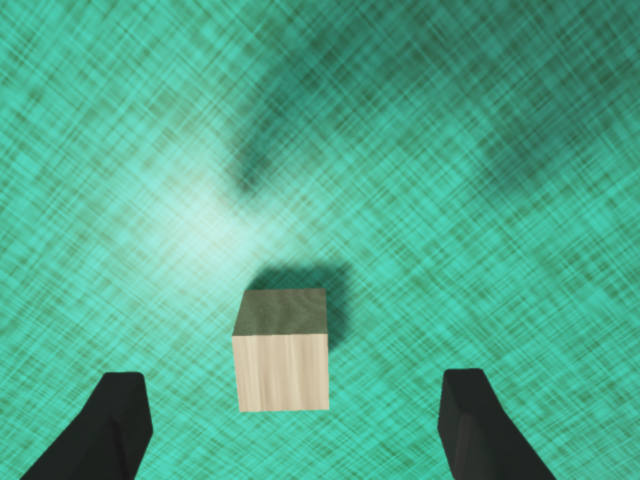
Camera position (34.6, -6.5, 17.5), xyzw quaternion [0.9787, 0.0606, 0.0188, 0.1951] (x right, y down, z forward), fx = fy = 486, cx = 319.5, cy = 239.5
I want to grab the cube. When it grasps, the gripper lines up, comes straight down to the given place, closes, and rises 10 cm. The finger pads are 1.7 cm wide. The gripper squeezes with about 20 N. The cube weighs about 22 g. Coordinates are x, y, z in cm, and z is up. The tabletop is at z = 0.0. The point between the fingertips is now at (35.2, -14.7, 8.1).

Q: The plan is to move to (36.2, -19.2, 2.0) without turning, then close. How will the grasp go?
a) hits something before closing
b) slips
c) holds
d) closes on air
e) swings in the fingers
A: c
